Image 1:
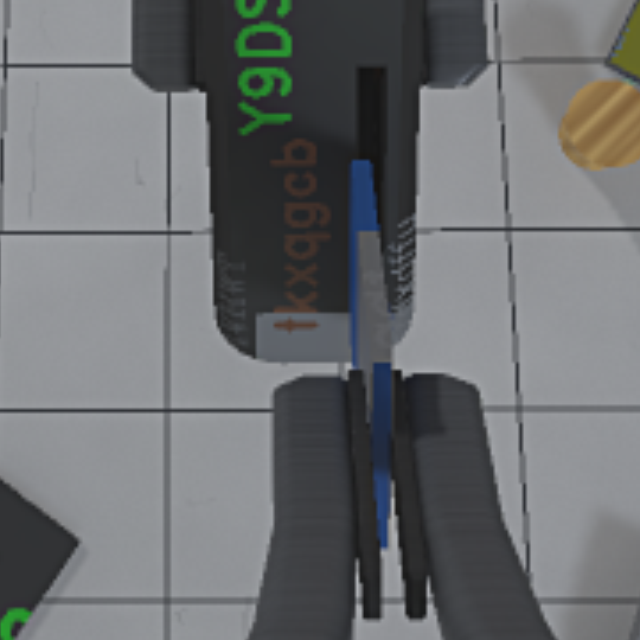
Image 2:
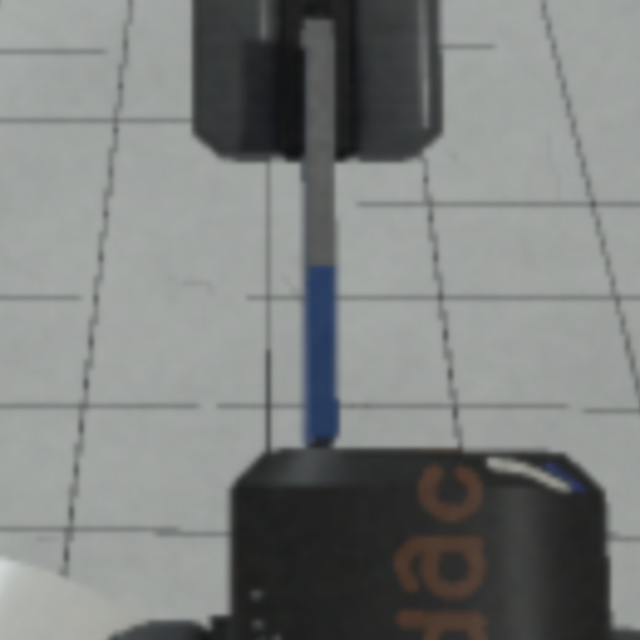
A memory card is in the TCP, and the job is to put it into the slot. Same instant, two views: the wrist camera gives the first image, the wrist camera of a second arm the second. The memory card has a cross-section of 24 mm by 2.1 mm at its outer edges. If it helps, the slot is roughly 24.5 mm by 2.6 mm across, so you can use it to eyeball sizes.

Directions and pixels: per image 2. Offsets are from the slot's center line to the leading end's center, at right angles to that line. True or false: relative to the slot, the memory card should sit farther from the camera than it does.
False
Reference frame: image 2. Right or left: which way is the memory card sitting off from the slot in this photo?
right
